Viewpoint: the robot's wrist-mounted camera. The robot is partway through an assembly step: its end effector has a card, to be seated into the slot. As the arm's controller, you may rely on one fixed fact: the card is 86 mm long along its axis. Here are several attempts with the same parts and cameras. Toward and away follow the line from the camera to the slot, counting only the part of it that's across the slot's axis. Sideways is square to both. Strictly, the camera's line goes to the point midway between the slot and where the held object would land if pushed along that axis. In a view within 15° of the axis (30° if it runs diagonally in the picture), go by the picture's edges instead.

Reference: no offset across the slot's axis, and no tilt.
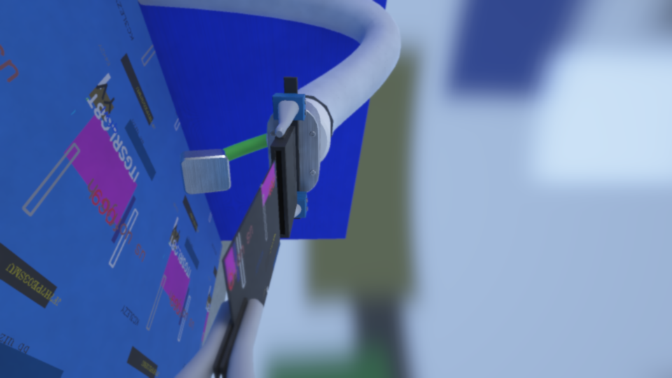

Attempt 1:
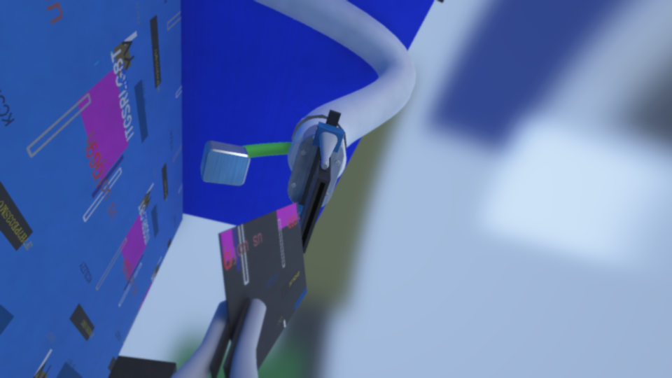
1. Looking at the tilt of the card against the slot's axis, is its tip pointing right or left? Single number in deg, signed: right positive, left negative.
13

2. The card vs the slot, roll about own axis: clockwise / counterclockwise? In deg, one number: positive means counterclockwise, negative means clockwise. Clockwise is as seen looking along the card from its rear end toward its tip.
25

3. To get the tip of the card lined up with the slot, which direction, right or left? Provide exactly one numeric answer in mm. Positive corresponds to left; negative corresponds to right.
-3

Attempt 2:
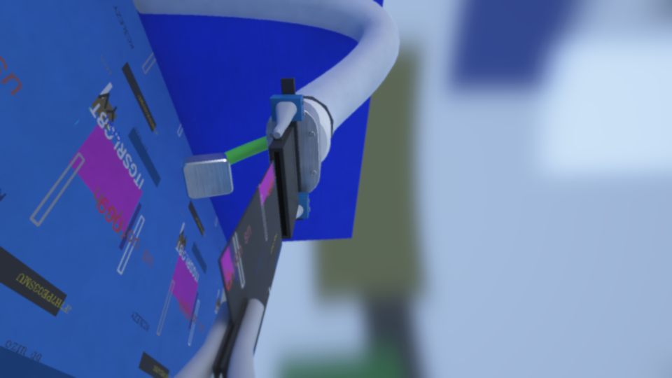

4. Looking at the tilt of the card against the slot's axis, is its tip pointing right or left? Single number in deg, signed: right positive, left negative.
0

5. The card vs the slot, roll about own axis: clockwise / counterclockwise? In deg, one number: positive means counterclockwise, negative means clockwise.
0

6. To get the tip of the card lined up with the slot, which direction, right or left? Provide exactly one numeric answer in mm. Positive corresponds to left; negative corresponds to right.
0

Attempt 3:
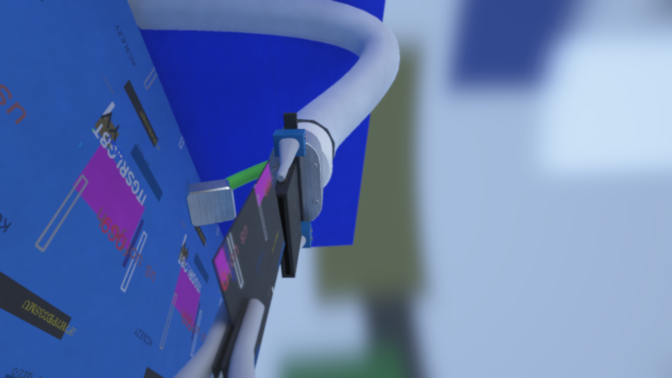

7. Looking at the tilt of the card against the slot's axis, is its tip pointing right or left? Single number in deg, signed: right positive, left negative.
0

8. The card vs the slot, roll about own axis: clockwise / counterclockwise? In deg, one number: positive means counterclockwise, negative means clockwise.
3

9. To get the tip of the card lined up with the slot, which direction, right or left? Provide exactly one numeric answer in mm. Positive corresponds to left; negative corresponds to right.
-10

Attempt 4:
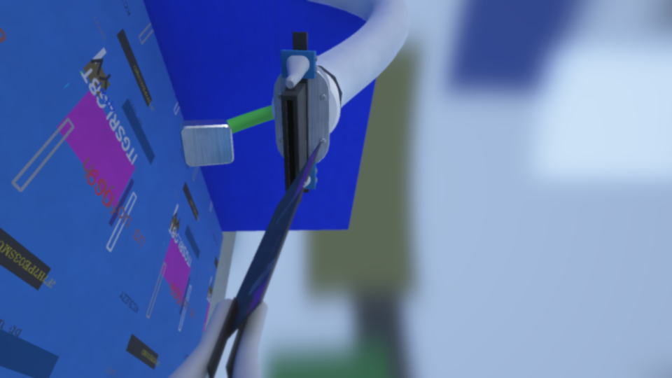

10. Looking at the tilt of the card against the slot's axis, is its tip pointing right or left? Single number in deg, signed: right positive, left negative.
5

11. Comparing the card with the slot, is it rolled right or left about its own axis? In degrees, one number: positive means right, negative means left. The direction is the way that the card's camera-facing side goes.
30

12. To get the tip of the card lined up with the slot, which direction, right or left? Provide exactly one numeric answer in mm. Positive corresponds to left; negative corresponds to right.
7

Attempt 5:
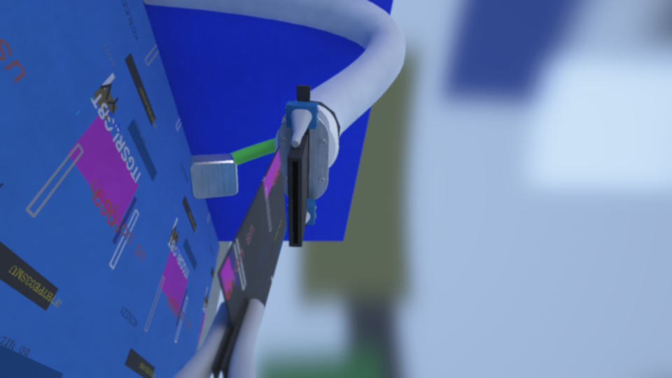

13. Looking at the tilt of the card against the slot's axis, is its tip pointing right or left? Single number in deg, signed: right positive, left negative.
1

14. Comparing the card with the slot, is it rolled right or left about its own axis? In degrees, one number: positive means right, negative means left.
-1

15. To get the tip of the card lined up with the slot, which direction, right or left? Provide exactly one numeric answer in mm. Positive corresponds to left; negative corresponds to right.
-9

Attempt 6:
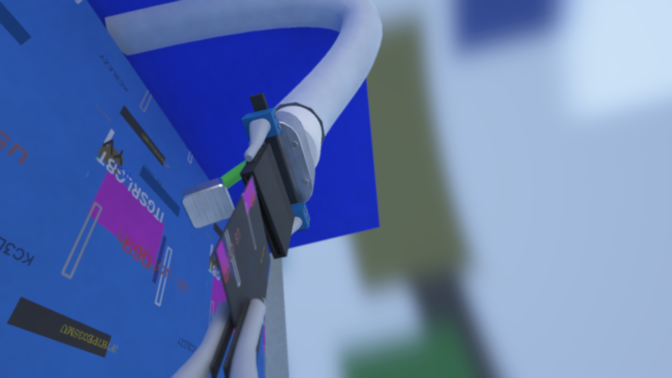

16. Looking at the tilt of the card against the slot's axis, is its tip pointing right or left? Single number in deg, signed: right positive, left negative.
-3

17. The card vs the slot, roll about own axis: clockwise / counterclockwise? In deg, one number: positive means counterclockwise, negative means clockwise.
-7

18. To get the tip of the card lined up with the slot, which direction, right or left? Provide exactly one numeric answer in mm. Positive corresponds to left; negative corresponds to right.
-1

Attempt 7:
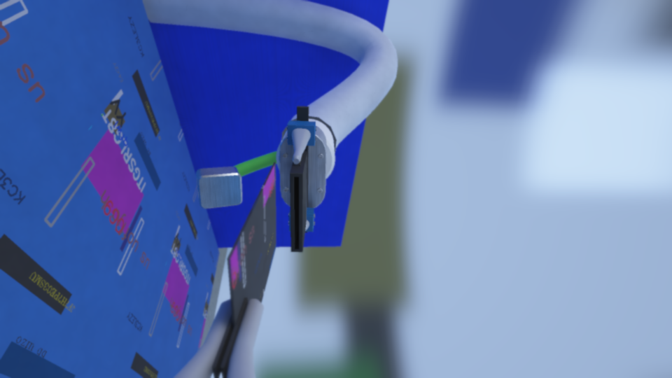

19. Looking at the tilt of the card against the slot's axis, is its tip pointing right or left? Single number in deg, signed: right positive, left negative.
0

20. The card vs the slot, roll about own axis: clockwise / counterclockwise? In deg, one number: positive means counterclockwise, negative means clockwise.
-2

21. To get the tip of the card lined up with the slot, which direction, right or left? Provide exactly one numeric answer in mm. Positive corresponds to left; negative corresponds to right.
-14
